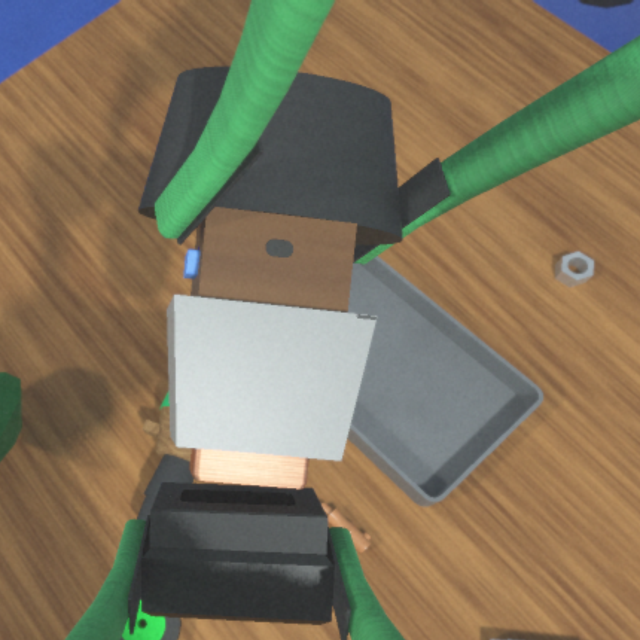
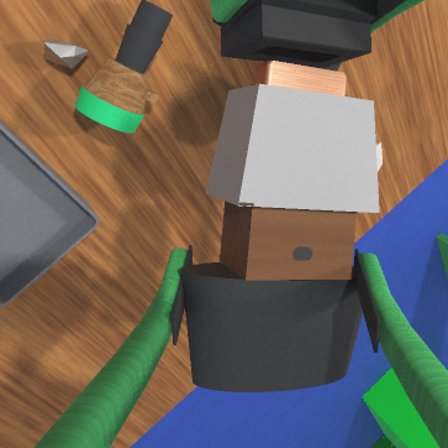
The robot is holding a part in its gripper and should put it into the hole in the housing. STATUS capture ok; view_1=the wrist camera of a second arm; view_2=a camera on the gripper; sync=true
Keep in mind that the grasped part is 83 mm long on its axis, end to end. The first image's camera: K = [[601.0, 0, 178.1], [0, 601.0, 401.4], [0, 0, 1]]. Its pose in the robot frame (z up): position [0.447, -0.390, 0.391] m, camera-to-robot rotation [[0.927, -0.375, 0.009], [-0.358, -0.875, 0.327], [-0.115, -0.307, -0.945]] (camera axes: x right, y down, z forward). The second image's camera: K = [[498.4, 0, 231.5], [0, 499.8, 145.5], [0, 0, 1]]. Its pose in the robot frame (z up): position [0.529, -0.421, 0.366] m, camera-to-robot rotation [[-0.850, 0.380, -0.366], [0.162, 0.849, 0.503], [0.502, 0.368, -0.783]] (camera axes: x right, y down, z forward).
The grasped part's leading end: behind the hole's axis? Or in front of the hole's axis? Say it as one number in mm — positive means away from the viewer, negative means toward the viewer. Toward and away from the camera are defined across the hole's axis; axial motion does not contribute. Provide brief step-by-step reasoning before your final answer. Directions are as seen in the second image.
The second image: tip at (301, 68), hole at (296, 55)
The first image: tip at (246, 481), hole at (237, 497)
Let g be the gap along the axis, d the offset away from the second image's camera, and s the offset to the right in the second image
s ≈ 1.3 mm
In the second image it looks 3.7 mm out along the axis: 0.97 g + 0.24 d = 3.7
In the first image it looks 1.9 mm across the axis (right is positive): -0.64 d - 0.77 s = 1.9
Solving: g = 4.9 mm, d = -4.5 mm
=> -4.5
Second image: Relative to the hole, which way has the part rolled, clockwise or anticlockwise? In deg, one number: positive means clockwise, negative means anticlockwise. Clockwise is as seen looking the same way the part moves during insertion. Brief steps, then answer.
Across its tip, its midline runs from (263, 62) to (338, 74)
Matched to the hole, that would run from (266, 61) to (334, 75)
So it's rolled about 9° anticlockwise
=> -9
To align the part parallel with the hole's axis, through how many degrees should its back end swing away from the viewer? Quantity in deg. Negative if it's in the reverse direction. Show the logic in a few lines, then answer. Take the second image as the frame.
Tip at (301, 68)
50 mm back along its center line: (284, 254)
If it were straight, that would be at (308, 257)
The difference has a component of 1.2 px away from the viewer
At about 0.57 px/mm, that's 1.2 / 0.57 = 2.1 mm
Its back end leans asin(2.1 / 50) = 2° that way, so its tip points toward the viewer
=> -2
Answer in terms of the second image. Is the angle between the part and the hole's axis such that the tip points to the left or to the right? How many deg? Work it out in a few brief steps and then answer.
Tip at (301, 68)
50 mm back along its center line: (284, 254)
If it were straight, that would be at (308, 257)
The difference has a component of 23.8 px to the left
At about 3.79 px/mm, that's 23.8 / 3.79 = 6.3 mm
Its back end leans asin(6.3 / 50) = 7° that way, so its tip points to the right
=> 7° right
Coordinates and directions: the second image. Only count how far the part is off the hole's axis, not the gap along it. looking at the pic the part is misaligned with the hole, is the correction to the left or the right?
to the left
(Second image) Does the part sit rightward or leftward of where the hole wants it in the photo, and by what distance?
Rightward, 1.3 mm
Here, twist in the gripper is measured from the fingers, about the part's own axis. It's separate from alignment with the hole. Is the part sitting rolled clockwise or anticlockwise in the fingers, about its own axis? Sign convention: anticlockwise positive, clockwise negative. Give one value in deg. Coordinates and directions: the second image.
-25
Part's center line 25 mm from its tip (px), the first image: (258, 365)
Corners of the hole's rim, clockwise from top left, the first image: (182, 489), (291, 492), (296, 506), (179, 501)
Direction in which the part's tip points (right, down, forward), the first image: [-0.09, 0.99, 0.04]
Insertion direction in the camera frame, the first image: [-0.01, 0.99, 0.14]
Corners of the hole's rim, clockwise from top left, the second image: (249, 54), (269, 45), (342, 55), (320, 63)
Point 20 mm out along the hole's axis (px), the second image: (299, 126)
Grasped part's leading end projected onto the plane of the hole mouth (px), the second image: (301, 50)
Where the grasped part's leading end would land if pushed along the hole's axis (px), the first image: (245, 503)
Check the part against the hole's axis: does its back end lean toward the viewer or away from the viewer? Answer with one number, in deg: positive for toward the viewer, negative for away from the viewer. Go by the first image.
-7
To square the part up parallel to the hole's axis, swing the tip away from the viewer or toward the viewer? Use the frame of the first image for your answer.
Away
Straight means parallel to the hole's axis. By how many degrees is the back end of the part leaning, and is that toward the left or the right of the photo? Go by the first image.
4°, toward the right.
